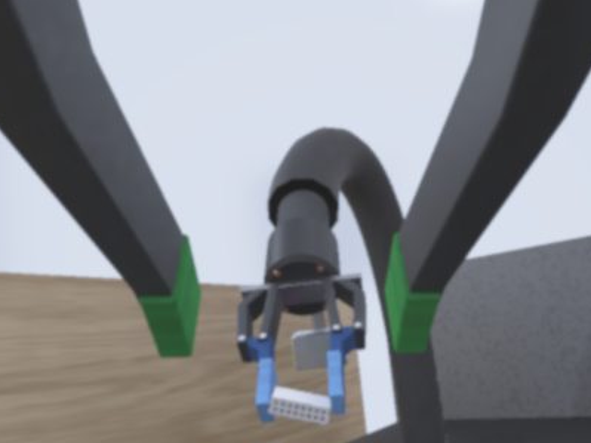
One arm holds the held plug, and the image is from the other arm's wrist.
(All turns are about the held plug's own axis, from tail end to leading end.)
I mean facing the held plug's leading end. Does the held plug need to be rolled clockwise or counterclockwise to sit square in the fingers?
Counterclockwise
